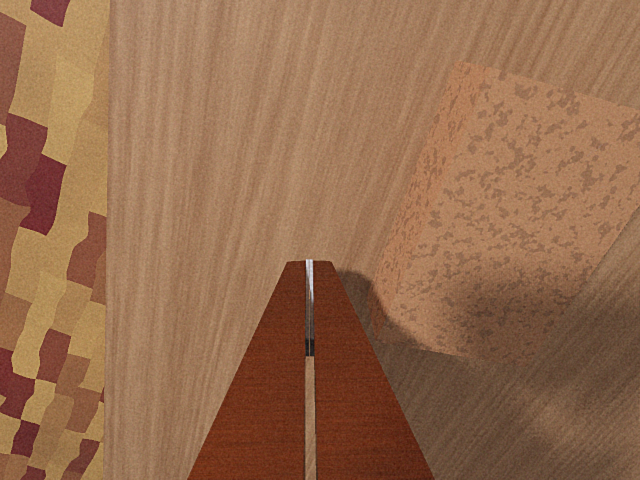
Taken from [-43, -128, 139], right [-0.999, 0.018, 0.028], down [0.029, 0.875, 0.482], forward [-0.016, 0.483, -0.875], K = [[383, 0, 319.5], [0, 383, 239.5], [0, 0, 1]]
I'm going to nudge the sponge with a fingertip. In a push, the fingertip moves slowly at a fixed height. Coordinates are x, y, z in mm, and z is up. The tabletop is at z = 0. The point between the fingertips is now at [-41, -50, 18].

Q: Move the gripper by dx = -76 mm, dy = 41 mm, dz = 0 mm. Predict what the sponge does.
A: It slides, and turns counterclockwise by about 45° (seen from above).

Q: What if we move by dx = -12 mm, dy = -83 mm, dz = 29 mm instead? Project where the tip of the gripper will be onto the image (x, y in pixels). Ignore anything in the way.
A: [357, 1]

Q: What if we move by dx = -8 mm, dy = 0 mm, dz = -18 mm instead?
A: [329, 243]
